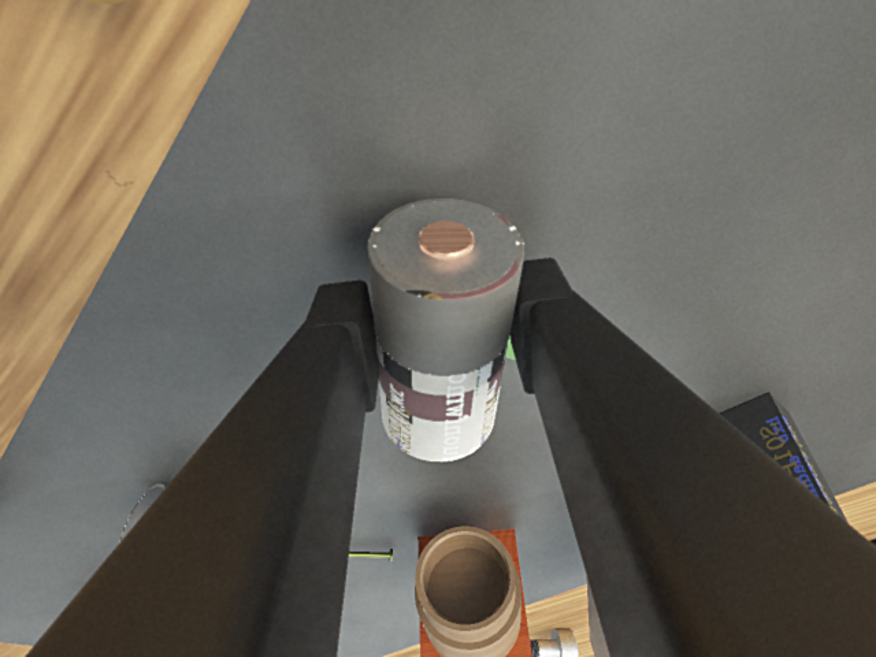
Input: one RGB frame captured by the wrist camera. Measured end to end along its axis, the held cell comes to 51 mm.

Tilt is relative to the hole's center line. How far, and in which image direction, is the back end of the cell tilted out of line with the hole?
7° to the right

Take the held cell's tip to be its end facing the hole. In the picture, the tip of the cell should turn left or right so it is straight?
right

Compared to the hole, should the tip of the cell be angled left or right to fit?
Right.

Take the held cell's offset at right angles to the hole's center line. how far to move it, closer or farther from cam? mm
closer, 13 mm

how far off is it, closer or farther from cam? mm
farther, 13 mm
